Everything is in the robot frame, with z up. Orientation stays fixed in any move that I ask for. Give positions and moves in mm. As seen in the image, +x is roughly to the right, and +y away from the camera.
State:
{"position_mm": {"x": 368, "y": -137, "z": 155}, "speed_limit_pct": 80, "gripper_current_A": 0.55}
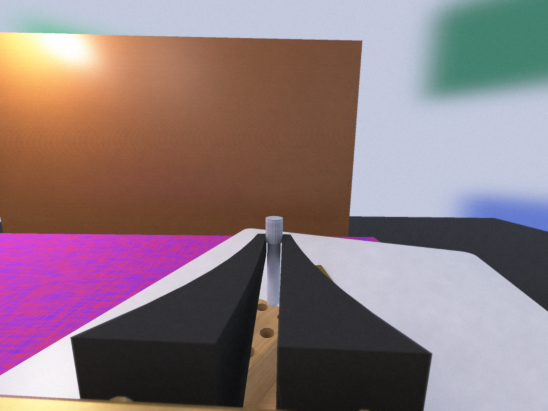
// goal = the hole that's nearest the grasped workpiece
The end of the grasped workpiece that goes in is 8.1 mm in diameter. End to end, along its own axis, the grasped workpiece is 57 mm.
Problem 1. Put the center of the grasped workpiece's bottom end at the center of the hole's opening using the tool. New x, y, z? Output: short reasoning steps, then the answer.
Now at {"x": 368, "y": -137, "z": 155}
Move by {"x": -4, "y": 5, "z": -24}
x: 368 - 4 = 364
y: -137 + 5 = -132
z: 155 - 24 = 131
Answer: {"x": 364, "y": -132, "z": 131}
